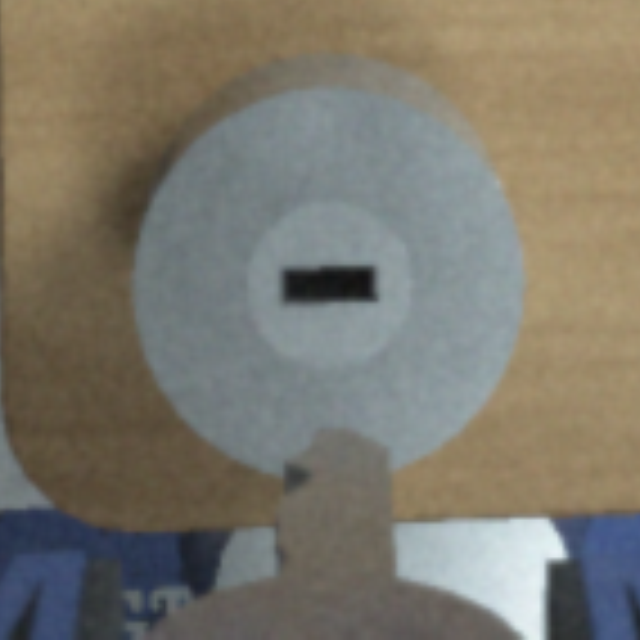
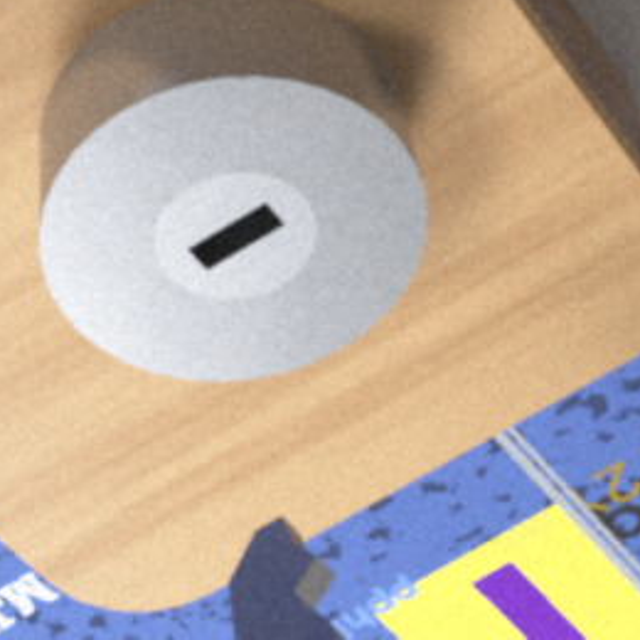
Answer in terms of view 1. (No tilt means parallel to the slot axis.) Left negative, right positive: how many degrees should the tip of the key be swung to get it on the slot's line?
-2°
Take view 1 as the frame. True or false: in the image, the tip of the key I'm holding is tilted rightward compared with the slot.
True
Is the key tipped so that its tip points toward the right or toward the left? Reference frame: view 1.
Its tip points toward the right.
